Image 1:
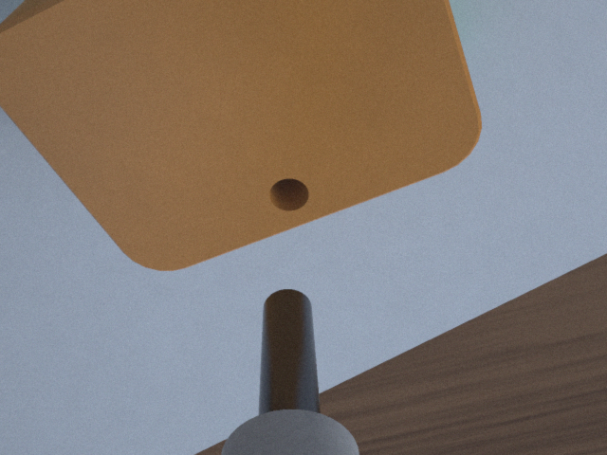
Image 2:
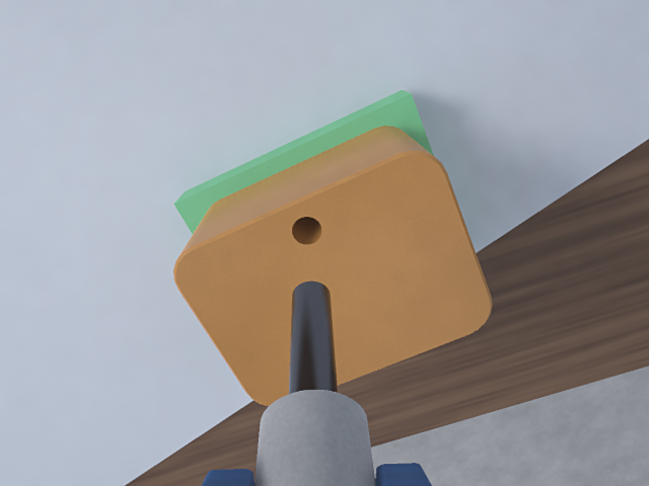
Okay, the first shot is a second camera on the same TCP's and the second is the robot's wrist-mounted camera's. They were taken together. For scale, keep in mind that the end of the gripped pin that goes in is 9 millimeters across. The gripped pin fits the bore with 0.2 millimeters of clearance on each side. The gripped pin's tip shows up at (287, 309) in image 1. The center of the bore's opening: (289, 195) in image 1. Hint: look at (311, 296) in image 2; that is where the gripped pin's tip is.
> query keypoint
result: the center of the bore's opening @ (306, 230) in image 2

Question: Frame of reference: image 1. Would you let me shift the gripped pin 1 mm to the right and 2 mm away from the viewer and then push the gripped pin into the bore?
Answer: No. Tilt the gripped pin's back end 11 degrees away from the viewer, pivoting on its leading end. Then make that move, and slide it straight in.
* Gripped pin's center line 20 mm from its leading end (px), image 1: (288, 385)
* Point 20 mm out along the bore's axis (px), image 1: (290, 249)
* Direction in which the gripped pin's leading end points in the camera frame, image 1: [-0.03, -0.46, 0.89]
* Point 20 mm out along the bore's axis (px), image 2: (307, 257)
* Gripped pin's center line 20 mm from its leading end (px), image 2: (312, 361)
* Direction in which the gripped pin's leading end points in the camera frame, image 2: [-0.04, -0.55, 0.84]
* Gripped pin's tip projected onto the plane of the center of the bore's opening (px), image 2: (310, 235)
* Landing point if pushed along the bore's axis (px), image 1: (285, 189)
